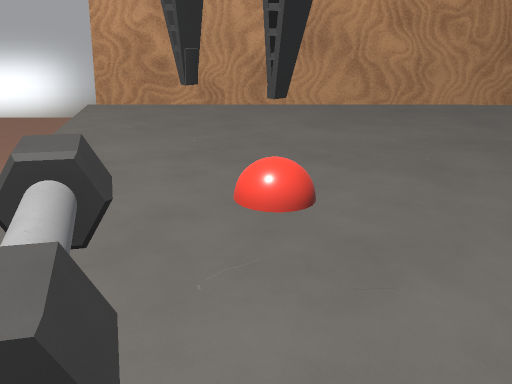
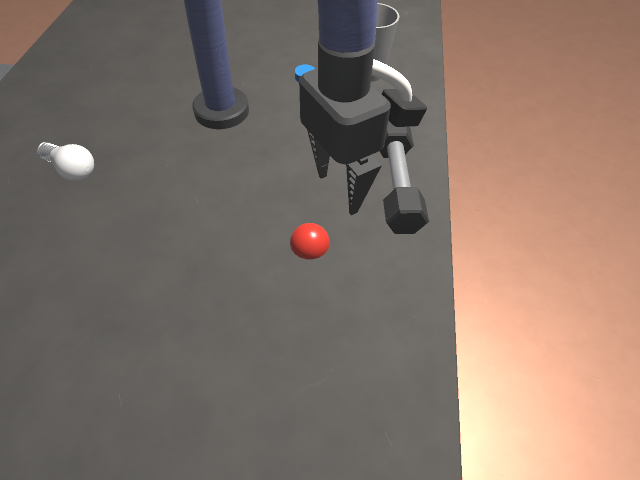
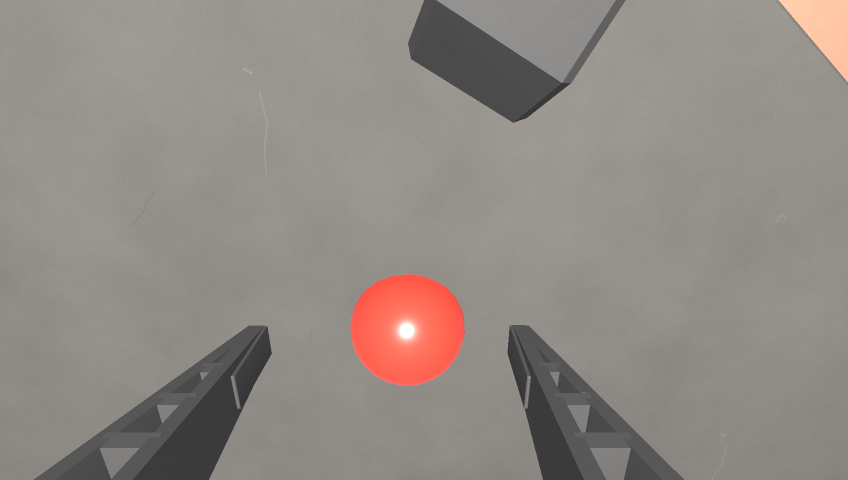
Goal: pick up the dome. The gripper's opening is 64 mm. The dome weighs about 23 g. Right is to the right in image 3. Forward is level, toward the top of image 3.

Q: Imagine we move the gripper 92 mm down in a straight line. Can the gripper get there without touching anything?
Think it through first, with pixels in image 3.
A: Path of the gripper's tip: (388, 339) to (405, 227)
Height above the table: 71 mm to -21 mm
After 72 mm, a finger hits the table at (477, 252).
Answer: No
